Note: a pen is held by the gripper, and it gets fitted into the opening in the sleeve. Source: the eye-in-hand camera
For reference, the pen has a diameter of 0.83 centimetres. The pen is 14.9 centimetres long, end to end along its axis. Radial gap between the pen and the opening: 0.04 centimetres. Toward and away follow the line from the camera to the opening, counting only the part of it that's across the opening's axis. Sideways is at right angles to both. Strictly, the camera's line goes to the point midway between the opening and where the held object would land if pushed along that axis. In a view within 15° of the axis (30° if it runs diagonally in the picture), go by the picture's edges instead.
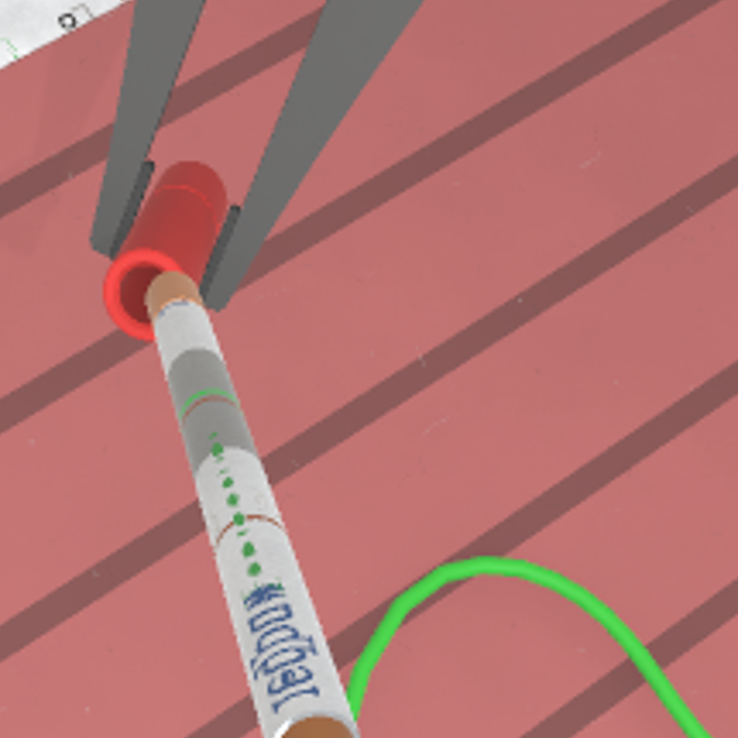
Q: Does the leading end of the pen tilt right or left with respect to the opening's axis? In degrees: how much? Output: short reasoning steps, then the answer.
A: Leading end at (172, 297)
50 mm back along its center line: (210, 418)
If it were straight, that would be at (124, 411)
The difference has a component of 81.0 px right
At about 7.91 px/mm, that's 81.0 / 7.91 = 10.2 mm
Its tail end leans asin(10.2 / 50) = 12° that way, so its leading end points left
Final answer: 12 degrees left

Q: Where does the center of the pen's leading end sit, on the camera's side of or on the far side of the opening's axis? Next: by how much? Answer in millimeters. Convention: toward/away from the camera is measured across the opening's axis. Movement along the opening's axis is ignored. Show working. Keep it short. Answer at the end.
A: Leading end at (172, 297), opening at (146, 296)
Gap along the axis ≈ 10.2 mm
Pushed straight in, it lands at (180, 278)
Its miss has a component of 31.8 px towards the camera
Scale that way ≈ 6.25 px/mm
Offset = 31.8 / 6.25 = 5.1 mm
Final answer: 5.1 mm to the camera's side

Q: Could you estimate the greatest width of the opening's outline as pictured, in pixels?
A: 60

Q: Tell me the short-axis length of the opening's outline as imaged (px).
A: 55

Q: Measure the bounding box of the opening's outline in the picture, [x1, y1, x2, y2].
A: [118, 266, 174, 325]

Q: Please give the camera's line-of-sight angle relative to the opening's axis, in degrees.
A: 18
